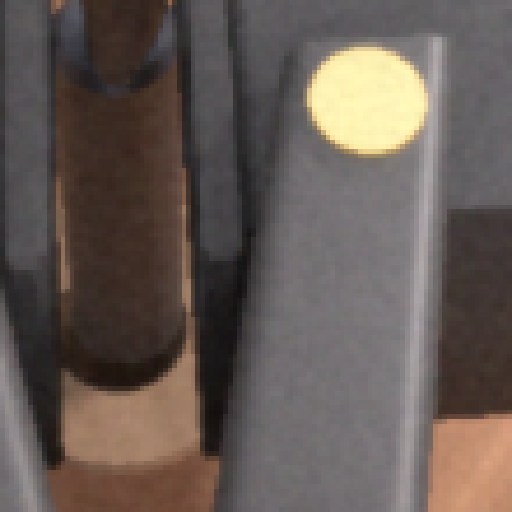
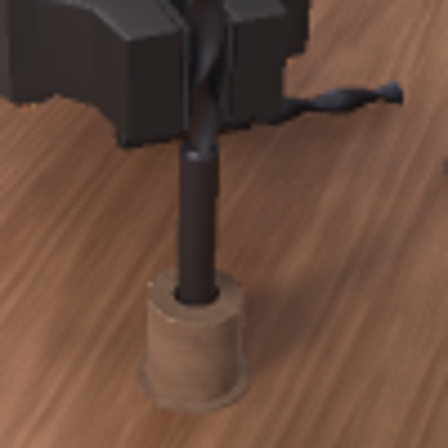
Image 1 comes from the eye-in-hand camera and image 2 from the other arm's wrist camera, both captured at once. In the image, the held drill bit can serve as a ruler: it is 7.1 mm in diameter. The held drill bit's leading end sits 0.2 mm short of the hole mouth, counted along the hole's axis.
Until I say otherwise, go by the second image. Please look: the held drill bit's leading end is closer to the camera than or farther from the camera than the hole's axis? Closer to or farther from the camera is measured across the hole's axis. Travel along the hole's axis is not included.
Closer

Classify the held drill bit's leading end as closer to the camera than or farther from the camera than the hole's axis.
Closer

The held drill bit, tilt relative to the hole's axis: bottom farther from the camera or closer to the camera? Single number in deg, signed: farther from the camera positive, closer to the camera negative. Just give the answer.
0.3
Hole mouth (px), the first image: (119, 326)
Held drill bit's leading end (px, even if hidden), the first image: (126, 315)
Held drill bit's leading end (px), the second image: (195, 295)
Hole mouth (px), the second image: (196, 293)
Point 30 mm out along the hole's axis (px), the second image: (201, 160)
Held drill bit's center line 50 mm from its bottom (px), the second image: (202, 63)
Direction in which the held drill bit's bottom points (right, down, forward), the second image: [-0.03, 0.74, 0.67]
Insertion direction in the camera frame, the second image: [-0.04, 0.74, 0.67]
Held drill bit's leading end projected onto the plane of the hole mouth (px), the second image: (195, 295)
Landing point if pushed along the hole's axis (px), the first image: (126, 316)
